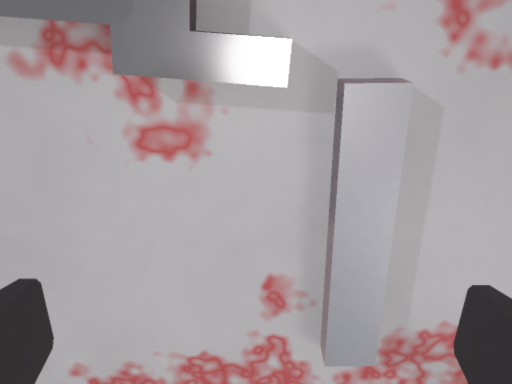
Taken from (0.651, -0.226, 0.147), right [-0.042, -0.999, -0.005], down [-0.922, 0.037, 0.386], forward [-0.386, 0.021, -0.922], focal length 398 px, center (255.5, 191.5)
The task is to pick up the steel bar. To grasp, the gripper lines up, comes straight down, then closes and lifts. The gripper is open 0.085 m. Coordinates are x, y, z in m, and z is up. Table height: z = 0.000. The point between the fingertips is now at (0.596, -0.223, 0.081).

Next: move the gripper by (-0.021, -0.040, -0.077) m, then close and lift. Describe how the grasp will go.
It's held firmly, and lifts cleanly.
